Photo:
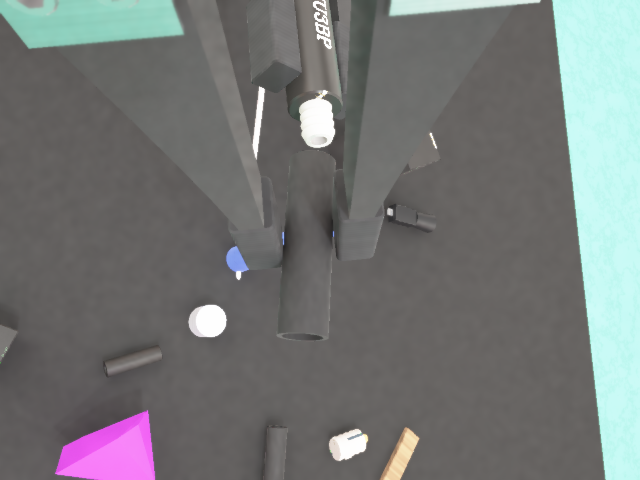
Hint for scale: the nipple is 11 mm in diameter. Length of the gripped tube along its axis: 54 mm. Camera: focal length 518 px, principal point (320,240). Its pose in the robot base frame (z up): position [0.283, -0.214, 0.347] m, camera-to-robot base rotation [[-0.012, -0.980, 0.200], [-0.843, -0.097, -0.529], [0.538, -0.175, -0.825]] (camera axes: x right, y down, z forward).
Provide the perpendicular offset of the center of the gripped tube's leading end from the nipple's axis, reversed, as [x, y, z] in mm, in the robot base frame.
[-0.5, -5.5, -3.2]
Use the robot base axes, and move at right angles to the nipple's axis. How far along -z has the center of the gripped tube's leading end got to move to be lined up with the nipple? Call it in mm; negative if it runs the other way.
3.2
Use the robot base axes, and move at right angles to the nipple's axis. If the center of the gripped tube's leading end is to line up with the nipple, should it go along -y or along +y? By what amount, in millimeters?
-y, 5.5 mm
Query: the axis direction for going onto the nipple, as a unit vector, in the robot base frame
[0.99, 0.00, -0.17]
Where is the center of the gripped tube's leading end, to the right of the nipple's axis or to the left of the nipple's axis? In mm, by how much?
left, 2.7 mm
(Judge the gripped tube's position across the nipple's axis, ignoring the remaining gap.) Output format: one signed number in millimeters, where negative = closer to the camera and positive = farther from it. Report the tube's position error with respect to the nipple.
-5.8
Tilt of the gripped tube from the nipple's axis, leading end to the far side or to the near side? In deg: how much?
far side, 1°
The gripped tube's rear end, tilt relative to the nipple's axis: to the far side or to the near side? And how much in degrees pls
near side, 1°
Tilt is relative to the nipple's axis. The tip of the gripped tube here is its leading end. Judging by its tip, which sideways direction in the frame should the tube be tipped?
Left
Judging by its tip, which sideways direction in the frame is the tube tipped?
Right
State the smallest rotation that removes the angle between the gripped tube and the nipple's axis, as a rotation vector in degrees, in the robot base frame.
[1, 4, 7]
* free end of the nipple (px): (319,140)
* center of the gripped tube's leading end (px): (312,161)
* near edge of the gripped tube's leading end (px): (311,149)
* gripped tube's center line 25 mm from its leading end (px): (308,237)
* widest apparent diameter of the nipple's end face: 26 px
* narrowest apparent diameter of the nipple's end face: 13 px
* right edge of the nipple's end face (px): (332,139)
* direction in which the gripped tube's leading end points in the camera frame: [0.05, -0.94, 0.34]
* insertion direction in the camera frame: [-0.10, -0.94, 0.33]
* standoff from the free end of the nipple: 10.2 mm
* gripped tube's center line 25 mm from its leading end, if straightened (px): (321,237)
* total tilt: 9°
